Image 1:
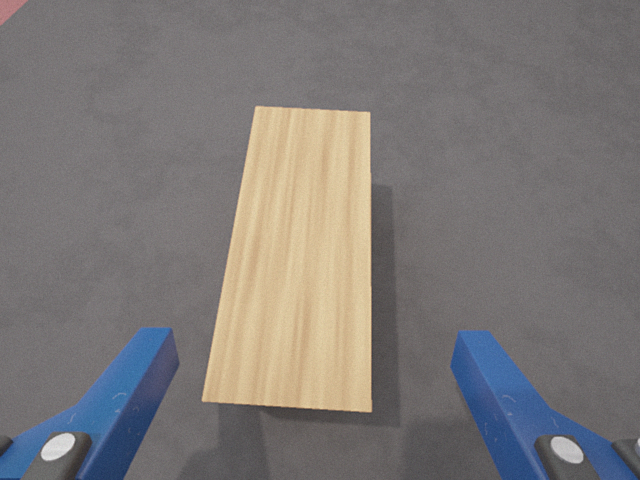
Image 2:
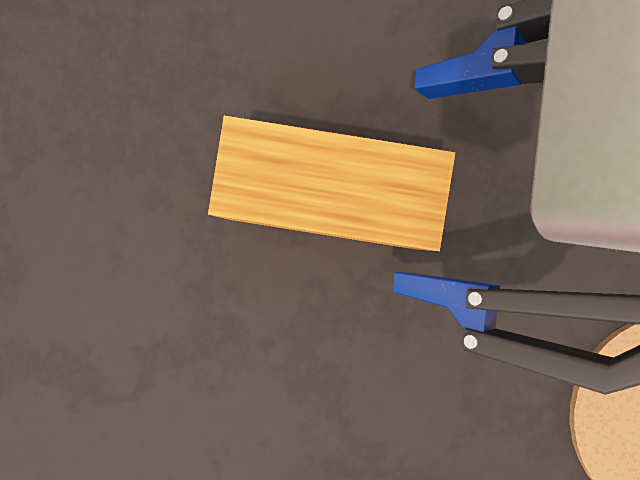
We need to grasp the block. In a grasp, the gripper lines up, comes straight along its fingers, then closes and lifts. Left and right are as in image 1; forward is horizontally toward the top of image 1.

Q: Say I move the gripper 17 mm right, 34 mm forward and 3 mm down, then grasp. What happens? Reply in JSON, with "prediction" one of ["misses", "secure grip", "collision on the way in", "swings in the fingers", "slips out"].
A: {"prediction": "collision on the way in"}
